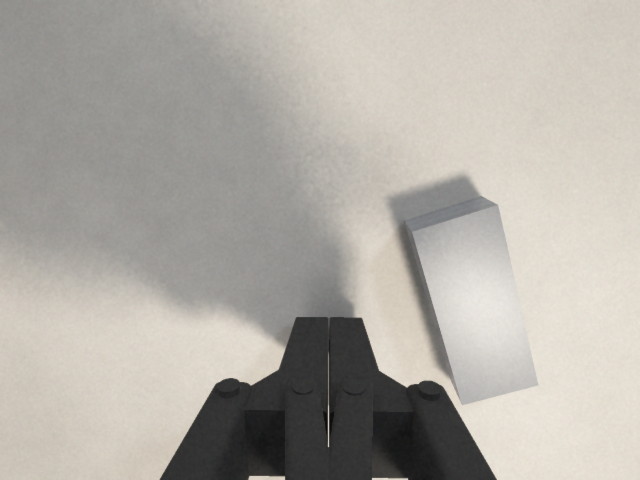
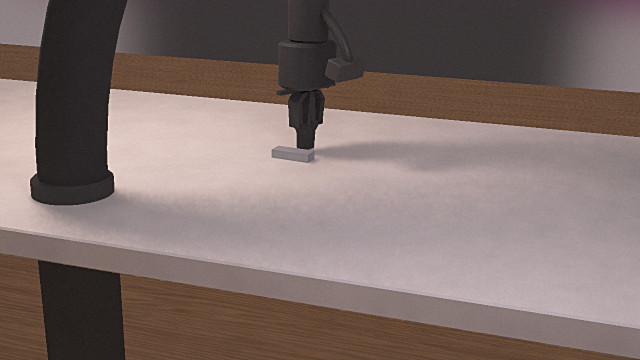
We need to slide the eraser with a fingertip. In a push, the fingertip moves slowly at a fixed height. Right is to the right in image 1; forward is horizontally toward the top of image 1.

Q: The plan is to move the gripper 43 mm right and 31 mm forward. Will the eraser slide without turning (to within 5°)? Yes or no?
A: No
